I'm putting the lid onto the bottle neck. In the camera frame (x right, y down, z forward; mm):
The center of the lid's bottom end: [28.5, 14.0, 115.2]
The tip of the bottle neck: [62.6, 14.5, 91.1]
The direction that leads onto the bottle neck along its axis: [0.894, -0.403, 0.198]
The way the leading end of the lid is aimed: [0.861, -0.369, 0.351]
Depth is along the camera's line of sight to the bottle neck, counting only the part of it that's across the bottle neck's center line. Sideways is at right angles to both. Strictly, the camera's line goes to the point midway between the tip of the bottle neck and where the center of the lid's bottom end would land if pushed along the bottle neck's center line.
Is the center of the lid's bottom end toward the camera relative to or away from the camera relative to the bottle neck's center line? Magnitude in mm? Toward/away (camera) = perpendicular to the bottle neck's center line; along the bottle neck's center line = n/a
Away, 24 mm

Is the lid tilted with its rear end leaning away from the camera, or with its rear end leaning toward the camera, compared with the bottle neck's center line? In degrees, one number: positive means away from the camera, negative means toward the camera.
-9

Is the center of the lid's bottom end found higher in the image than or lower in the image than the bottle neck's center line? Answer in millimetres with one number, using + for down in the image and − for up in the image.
-23
